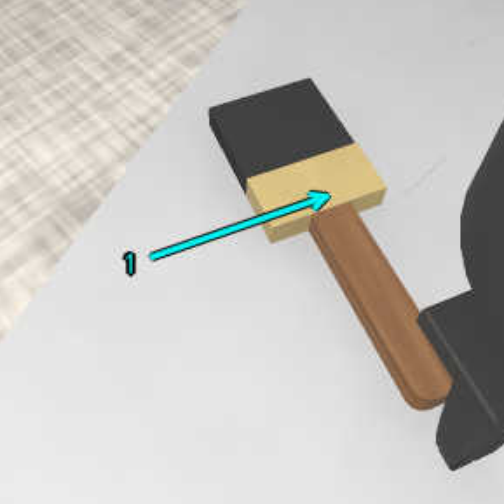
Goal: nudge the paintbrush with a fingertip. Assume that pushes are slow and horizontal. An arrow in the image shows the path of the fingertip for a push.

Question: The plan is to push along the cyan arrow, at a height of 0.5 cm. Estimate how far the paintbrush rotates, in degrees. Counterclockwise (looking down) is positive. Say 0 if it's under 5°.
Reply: 0
